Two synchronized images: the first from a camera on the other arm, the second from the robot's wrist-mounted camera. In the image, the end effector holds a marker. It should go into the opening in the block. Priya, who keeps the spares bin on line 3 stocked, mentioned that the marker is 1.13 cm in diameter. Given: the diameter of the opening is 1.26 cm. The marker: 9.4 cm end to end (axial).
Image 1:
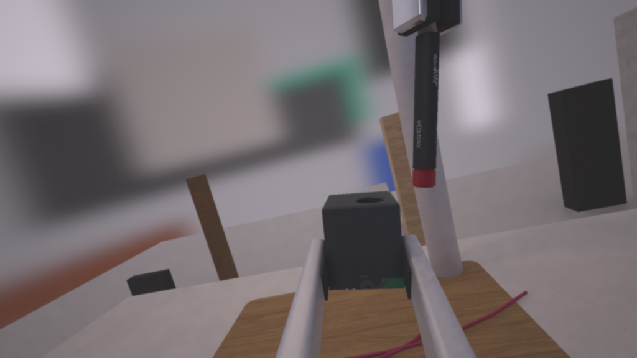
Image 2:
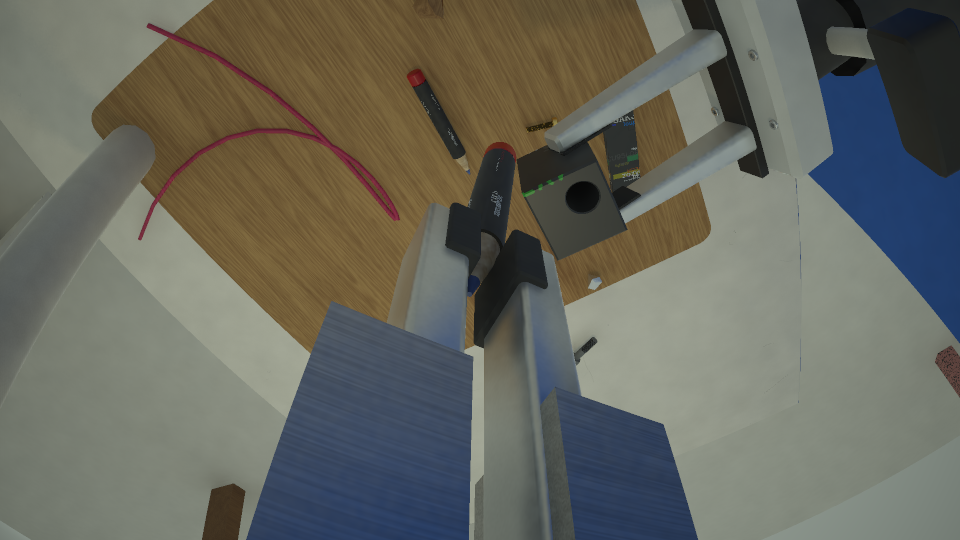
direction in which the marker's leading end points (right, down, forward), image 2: [0.09, -0.48, 0.87]
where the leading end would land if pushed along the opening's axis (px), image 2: [500, 155]
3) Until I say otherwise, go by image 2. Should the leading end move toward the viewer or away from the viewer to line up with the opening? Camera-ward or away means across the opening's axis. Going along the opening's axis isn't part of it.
away
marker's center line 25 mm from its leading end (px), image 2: [495, 179]
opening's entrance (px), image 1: [369, 199]
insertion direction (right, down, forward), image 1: [0.09, 0.99, 0.12]
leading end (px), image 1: [423, 186]
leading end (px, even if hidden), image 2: [500, 156]
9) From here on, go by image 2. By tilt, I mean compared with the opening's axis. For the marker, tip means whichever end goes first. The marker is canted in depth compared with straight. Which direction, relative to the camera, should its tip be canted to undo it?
Toward the camera
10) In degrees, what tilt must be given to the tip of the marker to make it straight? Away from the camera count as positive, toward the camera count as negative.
-4°
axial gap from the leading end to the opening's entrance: 0.6 mm
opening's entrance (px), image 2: [582, 197]
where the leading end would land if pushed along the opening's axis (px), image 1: [423, 188]
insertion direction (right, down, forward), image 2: [0.00, -0.52, 0.85]
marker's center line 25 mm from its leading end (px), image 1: [424, 137]
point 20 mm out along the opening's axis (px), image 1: [366, 156]
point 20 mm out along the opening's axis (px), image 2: [592, 221]
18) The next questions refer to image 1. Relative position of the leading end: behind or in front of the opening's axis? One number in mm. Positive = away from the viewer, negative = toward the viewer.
23.7
